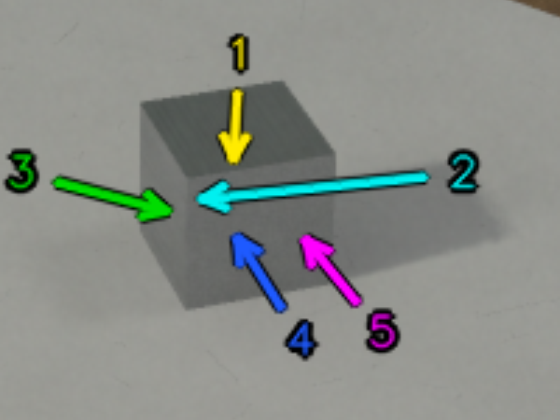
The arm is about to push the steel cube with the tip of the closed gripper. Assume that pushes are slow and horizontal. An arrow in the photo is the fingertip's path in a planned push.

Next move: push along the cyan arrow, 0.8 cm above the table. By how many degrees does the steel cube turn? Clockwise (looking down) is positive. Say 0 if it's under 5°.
-58
